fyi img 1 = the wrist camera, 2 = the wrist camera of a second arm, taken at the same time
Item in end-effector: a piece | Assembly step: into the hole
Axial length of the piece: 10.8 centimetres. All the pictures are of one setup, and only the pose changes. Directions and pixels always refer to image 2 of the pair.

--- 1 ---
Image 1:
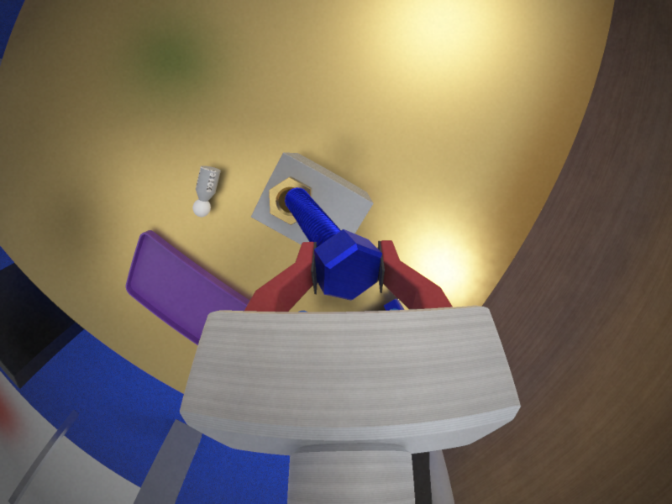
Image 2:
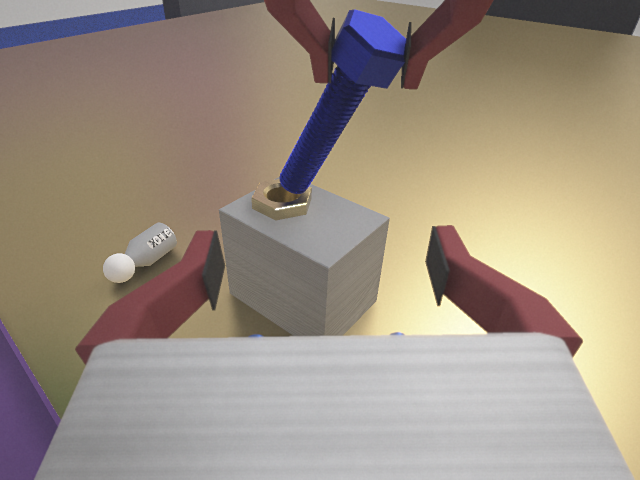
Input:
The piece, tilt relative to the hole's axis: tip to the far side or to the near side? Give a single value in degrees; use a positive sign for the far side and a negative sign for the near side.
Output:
+19

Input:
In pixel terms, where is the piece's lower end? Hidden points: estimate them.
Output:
x=293, y=182

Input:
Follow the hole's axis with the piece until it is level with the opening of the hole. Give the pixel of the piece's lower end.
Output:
x=293, y=190

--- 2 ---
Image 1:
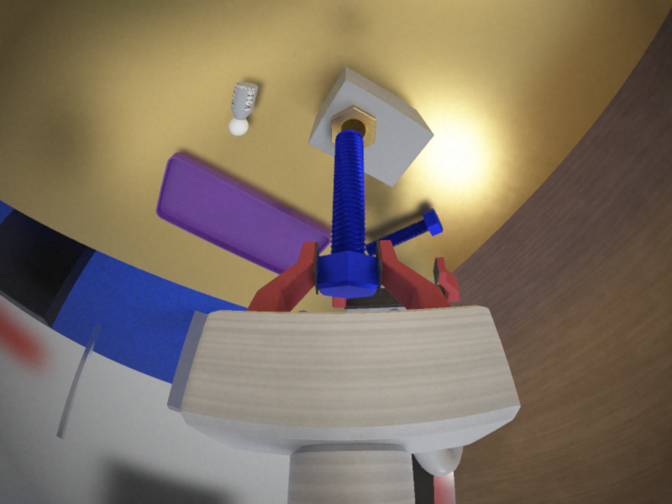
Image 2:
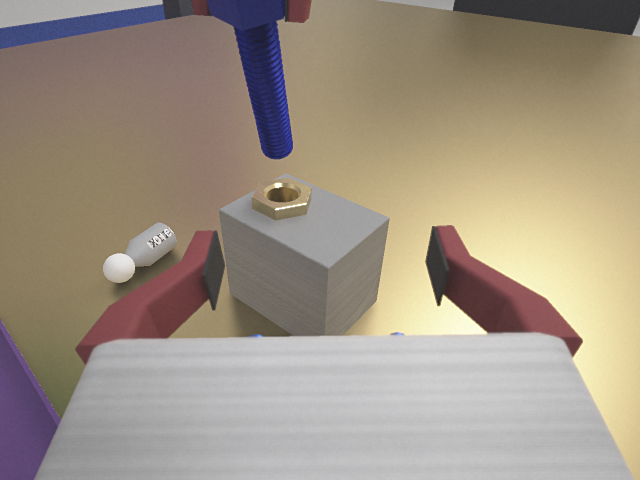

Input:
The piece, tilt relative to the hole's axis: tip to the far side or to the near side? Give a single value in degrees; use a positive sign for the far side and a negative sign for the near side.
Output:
+23

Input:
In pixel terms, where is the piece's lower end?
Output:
x=277, y=147

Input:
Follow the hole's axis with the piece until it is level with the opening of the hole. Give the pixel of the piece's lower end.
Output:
x=278, y=187

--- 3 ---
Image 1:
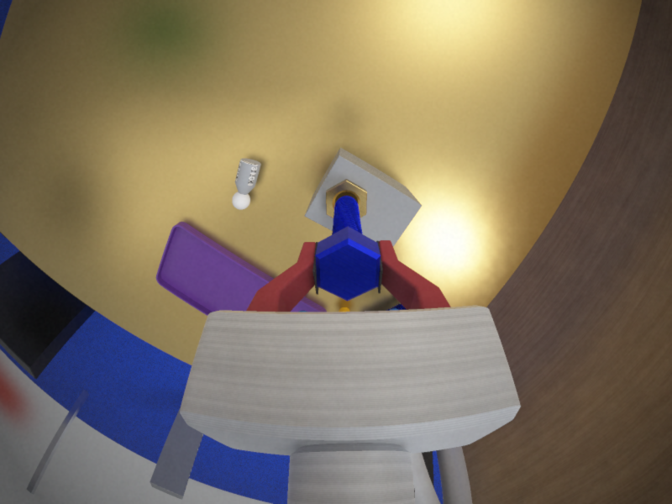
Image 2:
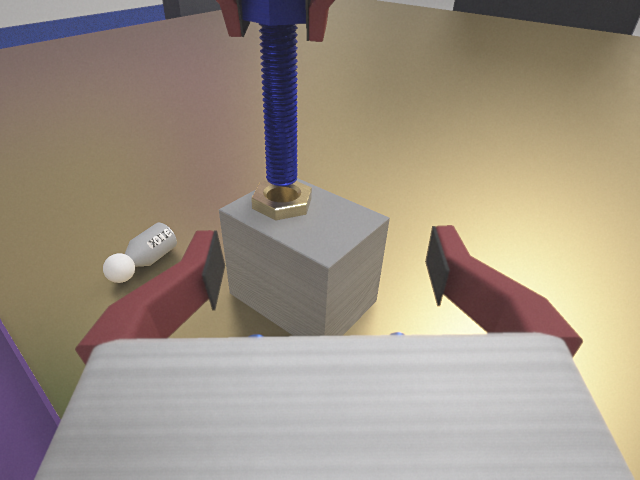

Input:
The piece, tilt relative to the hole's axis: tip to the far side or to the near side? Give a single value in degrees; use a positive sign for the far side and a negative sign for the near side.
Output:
0

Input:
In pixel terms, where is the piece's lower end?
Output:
x=281, y=178

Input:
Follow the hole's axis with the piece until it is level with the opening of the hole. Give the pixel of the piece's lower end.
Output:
x=282, y=192

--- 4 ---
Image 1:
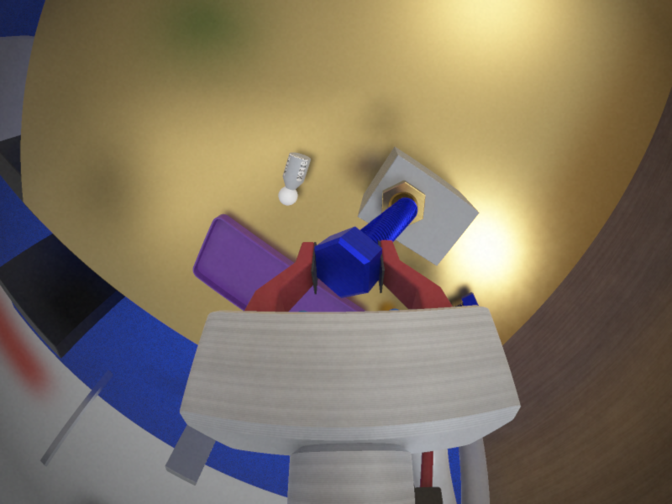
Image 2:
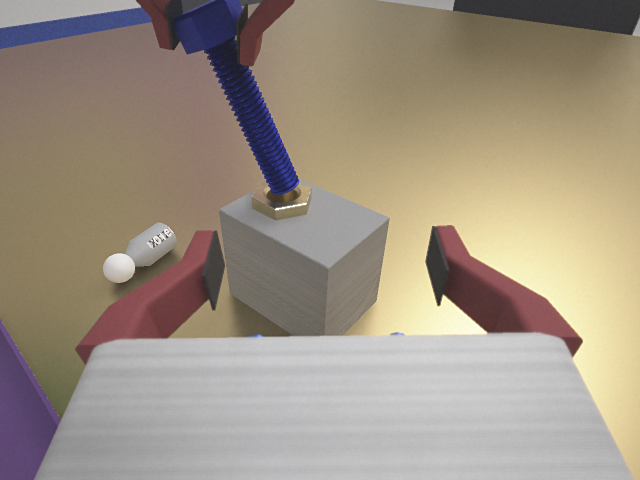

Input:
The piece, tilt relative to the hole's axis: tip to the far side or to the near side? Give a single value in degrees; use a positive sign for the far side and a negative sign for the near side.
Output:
-4

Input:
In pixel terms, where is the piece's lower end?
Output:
x=285, y=186

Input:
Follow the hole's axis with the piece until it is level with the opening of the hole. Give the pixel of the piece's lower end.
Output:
x=285, y=193

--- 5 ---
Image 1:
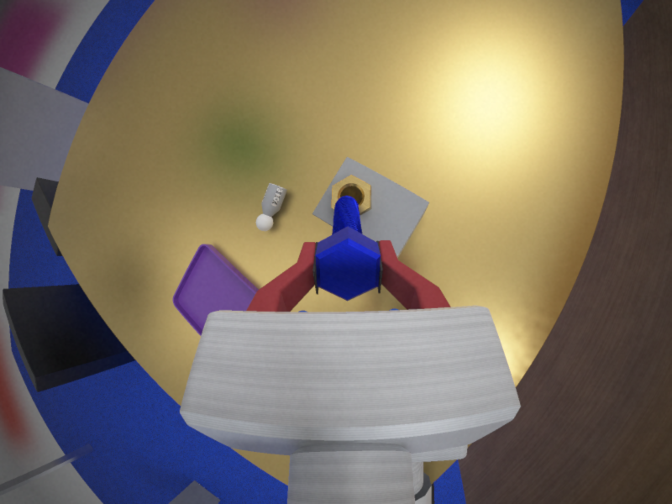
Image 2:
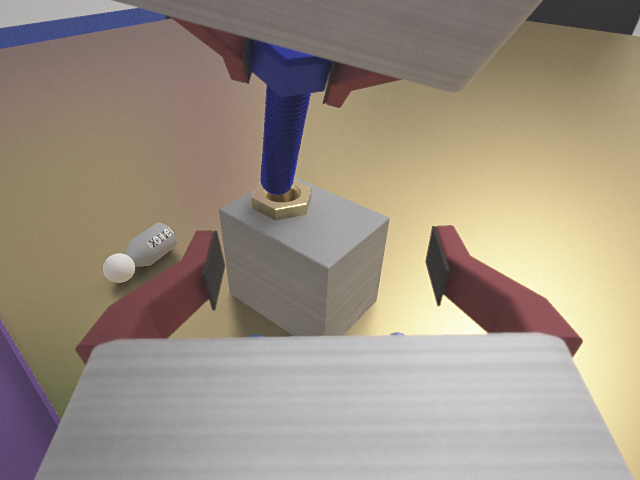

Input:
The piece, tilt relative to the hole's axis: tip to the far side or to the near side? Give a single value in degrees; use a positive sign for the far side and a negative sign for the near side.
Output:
+29

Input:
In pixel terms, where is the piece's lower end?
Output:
x=276, y=181

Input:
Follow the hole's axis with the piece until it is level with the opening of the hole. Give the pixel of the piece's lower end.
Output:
x=277, y=202

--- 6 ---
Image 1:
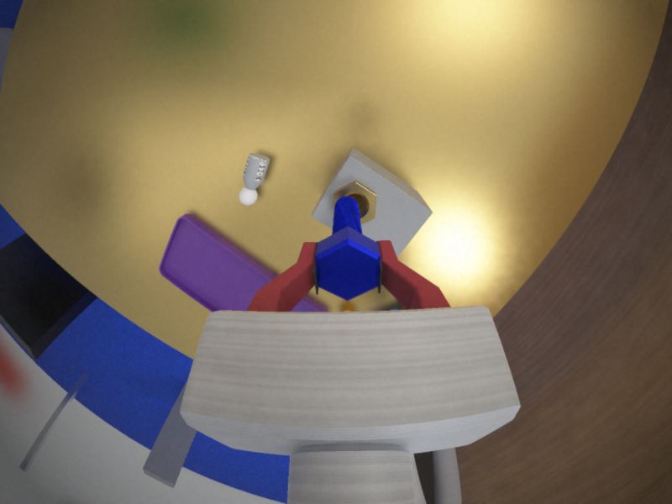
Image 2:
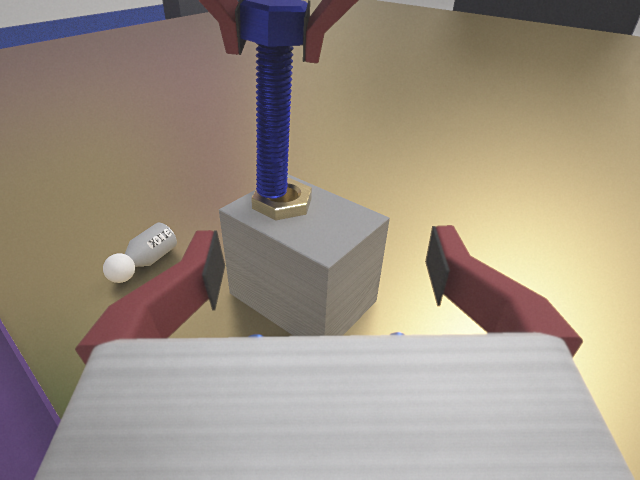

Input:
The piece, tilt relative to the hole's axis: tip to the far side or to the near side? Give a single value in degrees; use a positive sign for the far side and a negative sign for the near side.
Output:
0

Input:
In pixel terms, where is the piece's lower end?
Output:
x=271, y=191

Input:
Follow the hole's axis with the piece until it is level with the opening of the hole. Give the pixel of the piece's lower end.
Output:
x=271, y=192
